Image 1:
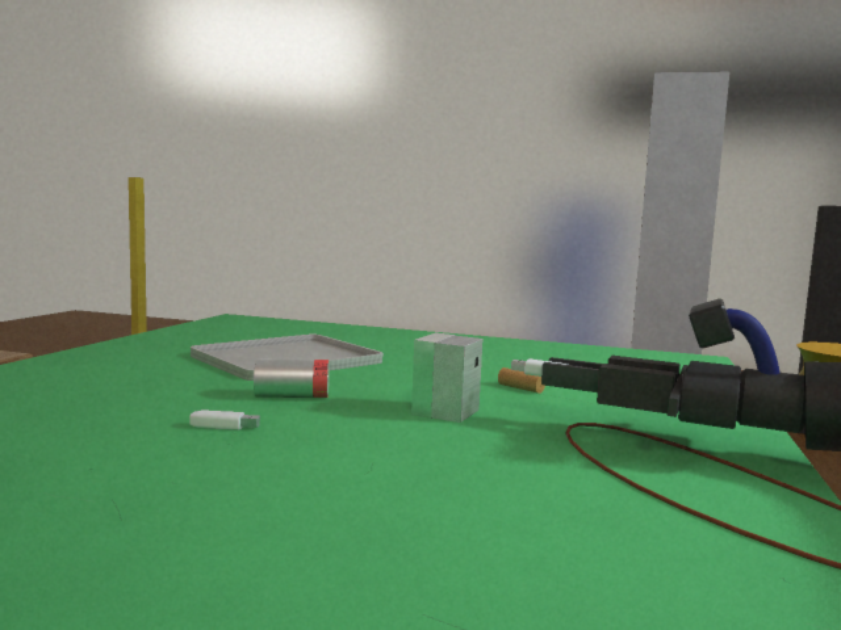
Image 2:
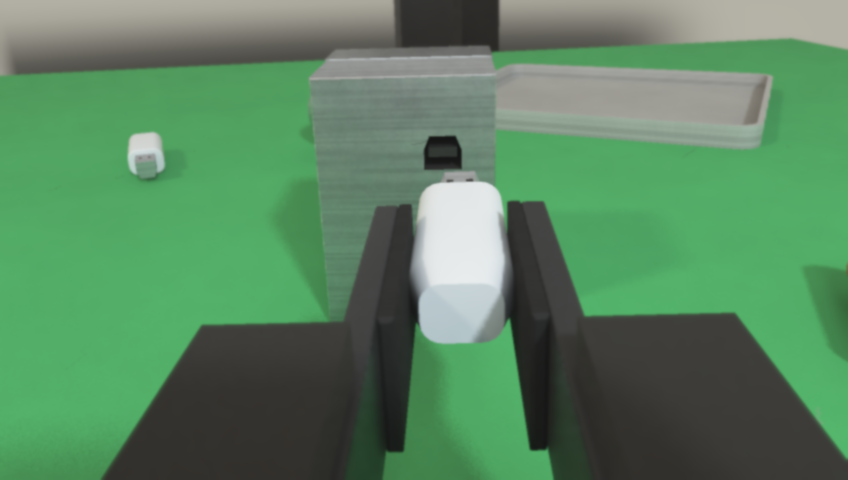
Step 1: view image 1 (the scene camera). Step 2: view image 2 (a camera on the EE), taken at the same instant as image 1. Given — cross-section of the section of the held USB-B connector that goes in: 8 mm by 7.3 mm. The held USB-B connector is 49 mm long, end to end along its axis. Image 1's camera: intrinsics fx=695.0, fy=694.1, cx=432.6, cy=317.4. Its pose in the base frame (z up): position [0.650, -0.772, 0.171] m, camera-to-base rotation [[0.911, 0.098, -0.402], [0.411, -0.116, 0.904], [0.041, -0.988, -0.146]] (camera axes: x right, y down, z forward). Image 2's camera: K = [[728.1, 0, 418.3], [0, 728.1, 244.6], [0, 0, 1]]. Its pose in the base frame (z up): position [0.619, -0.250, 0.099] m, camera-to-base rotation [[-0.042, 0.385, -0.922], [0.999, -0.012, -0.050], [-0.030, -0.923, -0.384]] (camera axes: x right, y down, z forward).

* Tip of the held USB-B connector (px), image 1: (512, 364)
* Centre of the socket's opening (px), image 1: (476, 361)
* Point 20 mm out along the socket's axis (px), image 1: (500, 364)
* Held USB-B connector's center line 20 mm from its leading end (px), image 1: (536, 367)
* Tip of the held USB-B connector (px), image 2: (460, 189)
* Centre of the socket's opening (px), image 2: (442, 152)
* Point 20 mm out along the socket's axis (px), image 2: (441, 179)
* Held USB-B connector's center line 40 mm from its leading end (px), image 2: (461, 283)
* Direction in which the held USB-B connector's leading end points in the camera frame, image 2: [0.05, -0.39, 0.92]
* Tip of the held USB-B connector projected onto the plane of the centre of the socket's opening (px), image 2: (458, 148)
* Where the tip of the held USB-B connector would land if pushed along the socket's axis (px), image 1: (478, 360)
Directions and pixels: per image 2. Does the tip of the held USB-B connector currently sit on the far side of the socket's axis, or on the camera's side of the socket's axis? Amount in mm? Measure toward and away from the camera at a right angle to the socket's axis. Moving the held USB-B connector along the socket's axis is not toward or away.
Camera's side, 0.9 mm
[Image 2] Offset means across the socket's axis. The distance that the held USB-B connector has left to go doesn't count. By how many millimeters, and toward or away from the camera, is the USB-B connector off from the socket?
0.9 mm toward the camera.
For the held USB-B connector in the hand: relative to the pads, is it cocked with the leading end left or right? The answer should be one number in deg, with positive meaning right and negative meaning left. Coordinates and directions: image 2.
0
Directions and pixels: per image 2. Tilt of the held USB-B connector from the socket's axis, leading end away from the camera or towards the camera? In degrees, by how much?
0 deg
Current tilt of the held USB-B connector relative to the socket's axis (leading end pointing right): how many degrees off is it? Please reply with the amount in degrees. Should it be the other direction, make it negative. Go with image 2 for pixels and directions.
0
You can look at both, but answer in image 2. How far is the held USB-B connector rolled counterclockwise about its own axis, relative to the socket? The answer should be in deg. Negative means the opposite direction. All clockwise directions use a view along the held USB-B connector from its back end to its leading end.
1
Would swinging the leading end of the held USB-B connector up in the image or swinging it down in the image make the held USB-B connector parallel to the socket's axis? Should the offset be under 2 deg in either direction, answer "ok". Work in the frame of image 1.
ok
